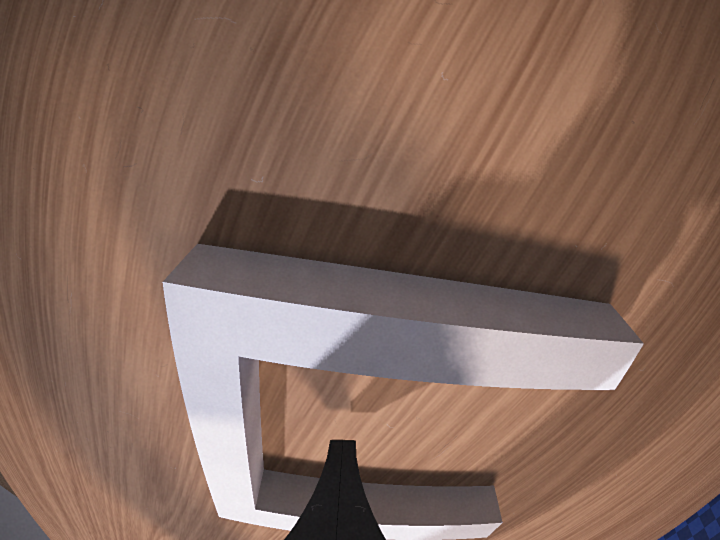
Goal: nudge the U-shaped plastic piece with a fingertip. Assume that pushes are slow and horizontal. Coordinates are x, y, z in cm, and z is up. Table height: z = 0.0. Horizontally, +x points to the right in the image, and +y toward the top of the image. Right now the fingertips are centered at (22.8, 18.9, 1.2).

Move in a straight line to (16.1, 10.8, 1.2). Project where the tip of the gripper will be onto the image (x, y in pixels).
(230, 512)

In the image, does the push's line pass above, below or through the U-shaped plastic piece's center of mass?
Through it

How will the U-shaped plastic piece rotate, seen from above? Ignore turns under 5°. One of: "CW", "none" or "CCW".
none
